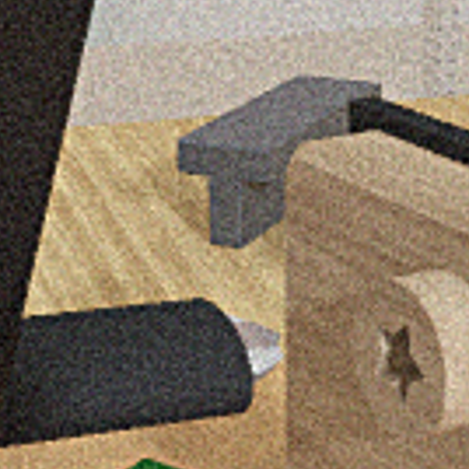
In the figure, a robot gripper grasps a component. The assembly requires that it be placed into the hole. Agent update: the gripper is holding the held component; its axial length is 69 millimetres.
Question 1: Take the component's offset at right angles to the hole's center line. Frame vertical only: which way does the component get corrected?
Toward the bottom
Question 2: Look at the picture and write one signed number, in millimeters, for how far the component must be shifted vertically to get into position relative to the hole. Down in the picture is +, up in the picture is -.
+5 mm
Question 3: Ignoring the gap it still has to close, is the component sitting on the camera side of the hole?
No
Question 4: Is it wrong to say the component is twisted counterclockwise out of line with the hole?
Yes
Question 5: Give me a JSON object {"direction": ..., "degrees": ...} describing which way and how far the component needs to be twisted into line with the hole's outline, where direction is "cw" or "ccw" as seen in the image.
{"direction": "ccw", "degrees": 7.3}
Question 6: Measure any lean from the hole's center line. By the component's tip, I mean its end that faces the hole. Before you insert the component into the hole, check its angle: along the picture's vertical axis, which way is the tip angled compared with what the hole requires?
Down
